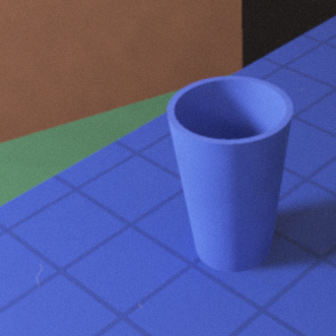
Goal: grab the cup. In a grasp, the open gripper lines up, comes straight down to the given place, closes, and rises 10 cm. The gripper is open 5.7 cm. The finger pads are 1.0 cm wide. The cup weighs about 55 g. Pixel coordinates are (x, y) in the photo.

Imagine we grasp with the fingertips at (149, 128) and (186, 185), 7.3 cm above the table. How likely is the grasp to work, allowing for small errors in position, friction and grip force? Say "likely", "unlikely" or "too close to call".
unlikely
